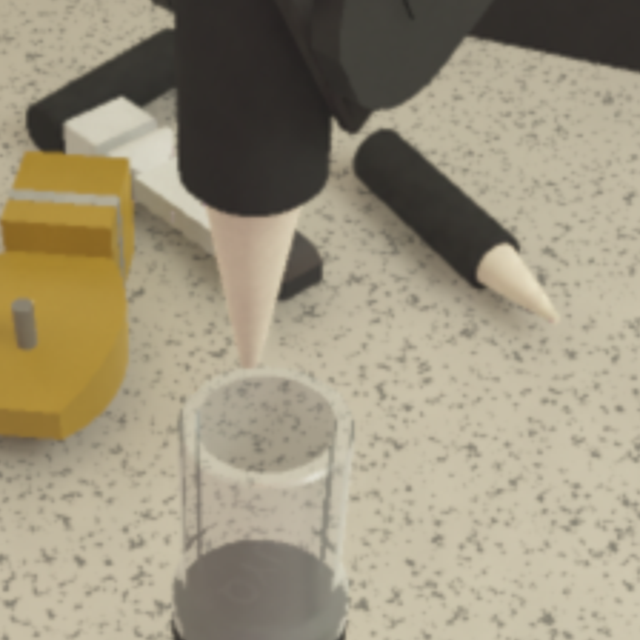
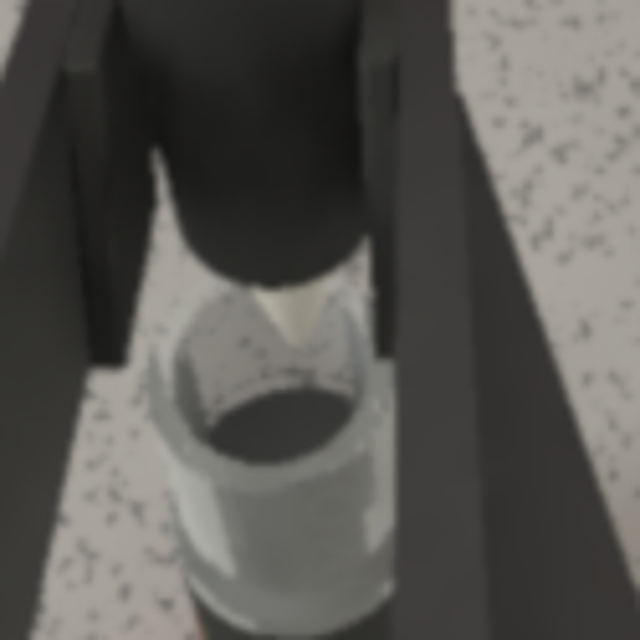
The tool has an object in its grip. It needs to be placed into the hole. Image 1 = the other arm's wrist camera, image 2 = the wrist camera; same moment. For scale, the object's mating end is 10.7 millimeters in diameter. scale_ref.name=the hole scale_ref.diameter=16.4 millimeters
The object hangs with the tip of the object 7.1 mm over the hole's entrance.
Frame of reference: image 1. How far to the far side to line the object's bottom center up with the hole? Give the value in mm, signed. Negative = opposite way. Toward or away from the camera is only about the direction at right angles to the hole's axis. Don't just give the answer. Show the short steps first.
Image 1: bottom at (249, 362), hole at (266, 422)
Image 2: bottom at (299, 333), hole at (270, 368)
Let g be the gap along the axis, d the offset away from image 1's camera, and s the offset to the right in image 1
s ≈ -2.1 mm
In image 1 it looks 6.6 mm out along the axis: 0.73 g + 0.68 d + 0.01 s = 6.6
In image 2 it looks 2.1 mm out along the axis: 0.39 g - 0.8 d - 0.46 s = 2.1
Solving: g = 7.1 mm, d = 2.1 mm
Final answer: -2.1
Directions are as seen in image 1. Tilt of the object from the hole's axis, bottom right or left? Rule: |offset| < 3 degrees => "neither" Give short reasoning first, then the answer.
Bottom at (249, 362)
30 mm back along its center line: (254, 120)
If it were straight, that would be at (254, 120)
The difference has a component of 0.0 px left
At about 10.43 px/mm, that's 0.0 / 10.43 = 0.0 mm
Its rear end leans asin(0.0 / 30) = 0° that way
Final answer: neither
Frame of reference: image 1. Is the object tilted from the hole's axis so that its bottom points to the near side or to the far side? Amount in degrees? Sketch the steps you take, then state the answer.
If it were straight, the object would be seen about 50° from end-on
It's seen about 50° from end-on
Its rear end leans 50 - 50 = 0°
Final answer: 0 degrees
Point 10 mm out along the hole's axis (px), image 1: (268, 355)
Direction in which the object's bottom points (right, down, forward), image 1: [0.00, 0.63, 0.78]
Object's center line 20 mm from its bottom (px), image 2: (281, 221)
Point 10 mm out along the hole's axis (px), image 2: (260, 318)
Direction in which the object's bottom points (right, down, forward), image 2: [0.02, 0.61, 0.79]
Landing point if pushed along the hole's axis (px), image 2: (305, 369)
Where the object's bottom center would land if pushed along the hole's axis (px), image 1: (248, 410)
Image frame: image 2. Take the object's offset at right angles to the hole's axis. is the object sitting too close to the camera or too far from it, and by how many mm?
too close to the camera, 0.7 mm
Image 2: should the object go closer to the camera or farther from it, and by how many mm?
farther from the camera, 0.7 mm
